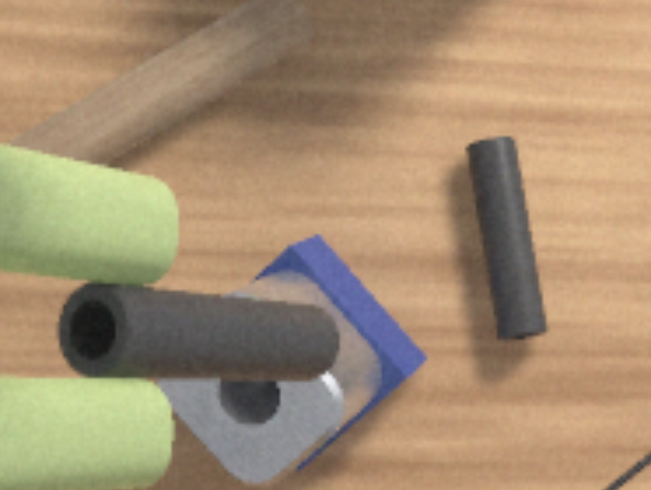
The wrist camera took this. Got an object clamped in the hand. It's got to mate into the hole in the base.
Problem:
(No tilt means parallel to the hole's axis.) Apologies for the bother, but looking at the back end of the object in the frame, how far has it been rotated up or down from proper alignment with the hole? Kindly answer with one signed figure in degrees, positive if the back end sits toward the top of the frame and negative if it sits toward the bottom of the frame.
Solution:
+12°
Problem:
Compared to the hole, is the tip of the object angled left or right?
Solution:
Right.
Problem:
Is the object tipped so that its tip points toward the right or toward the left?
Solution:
Its tip points toward the right.
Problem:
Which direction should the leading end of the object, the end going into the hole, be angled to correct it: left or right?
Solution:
left
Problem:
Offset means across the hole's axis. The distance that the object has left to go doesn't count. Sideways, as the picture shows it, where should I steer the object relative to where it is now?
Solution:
Further left
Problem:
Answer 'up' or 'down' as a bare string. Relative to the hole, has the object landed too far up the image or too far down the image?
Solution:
up
